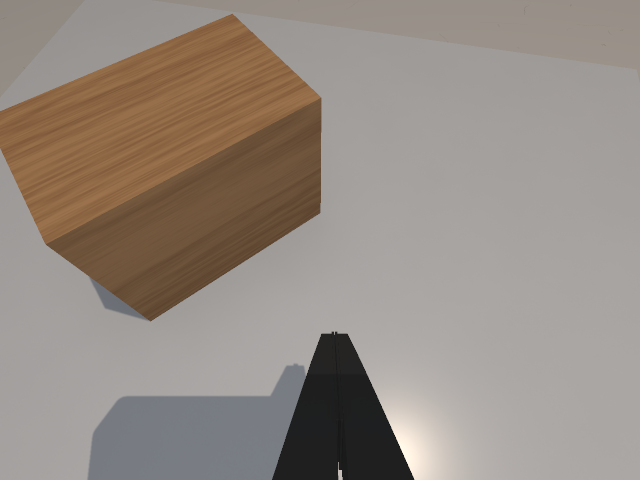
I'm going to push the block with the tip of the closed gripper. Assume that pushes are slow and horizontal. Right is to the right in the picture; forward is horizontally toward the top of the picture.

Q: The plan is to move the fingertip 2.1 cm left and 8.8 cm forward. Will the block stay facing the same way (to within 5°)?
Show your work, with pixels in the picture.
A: The push goes from (333, 352) to (276, 121).
In the picture, it goes mostly up.
The center of mass is at (189, 175). Projected to the push's height, it's at (169, 134).
The push's line passes right of the center of mass.
Pushing up, right of the center of mass, turns it counterclockwise.
Answer: No.
